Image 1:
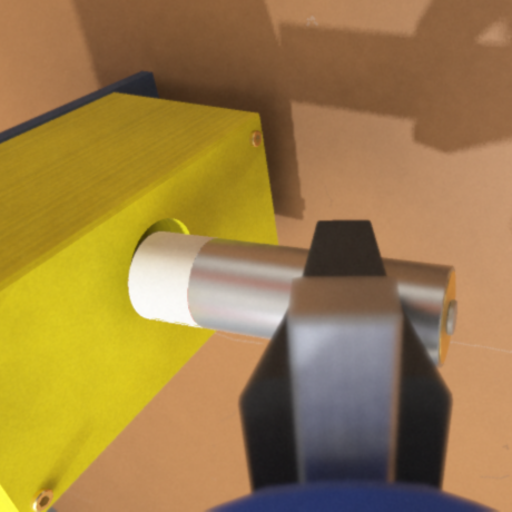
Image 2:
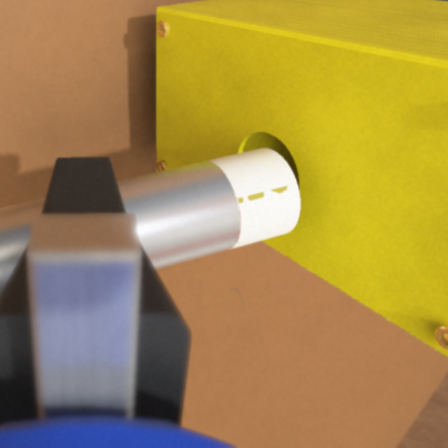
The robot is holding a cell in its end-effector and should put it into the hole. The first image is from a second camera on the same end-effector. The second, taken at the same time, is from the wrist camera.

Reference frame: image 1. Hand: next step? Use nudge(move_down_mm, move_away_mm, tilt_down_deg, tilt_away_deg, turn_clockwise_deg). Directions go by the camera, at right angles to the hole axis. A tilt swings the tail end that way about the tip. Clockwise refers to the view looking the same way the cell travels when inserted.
nudge(-3.8, 5.0, 7, -4, 0)
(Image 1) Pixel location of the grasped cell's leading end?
[156, 274]
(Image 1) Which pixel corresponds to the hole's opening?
[163, 260]
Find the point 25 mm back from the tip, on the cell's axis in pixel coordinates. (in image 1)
[250, 288]
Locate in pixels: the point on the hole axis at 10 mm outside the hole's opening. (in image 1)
[195, 269]
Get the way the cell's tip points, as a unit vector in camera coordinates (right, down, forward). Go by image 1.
[-0.95, -0.11, 0.29]
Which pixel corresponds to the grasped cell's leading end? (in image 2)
[272, 190]
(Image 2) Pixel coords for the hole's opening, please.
[265, 174]
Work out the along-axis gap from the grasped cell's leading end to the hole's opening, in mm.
3.7 mm
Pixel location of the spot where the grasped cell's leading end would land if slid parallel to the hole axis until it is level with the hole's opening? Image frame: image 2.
[284, 187]
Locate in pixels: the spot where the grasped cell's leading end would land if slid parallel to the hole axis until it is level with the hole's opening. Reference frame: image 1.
[145, 271]
